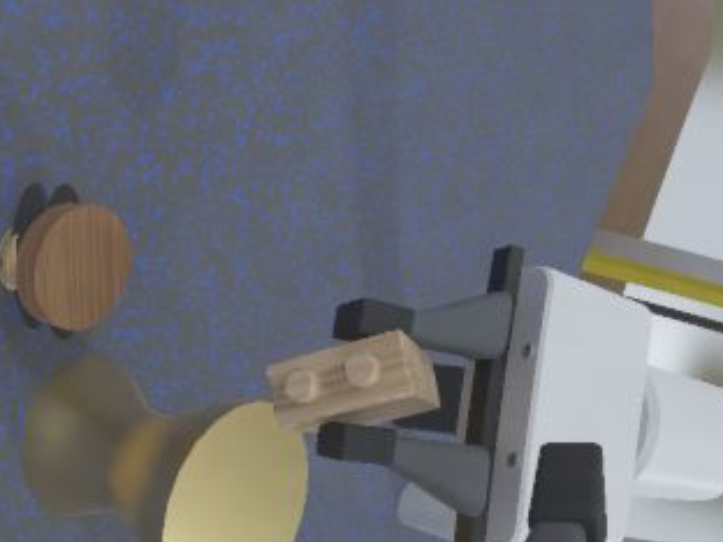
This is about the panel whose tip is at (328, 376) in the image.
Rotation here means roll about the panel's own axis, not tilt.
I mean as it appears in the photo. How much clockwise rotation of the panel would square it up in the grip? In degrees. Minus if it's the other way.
20
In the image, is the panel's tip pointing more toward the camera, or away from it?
Toward
